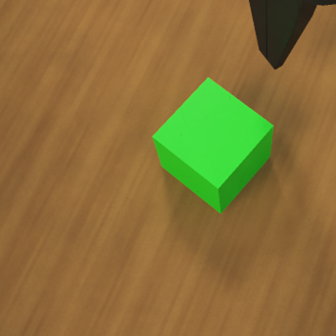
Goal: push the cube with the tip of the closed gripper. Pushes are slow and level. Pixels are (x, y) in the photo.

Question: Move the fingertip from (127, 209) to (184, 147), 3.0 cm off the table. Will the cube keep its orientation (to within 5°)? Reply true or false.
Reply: false
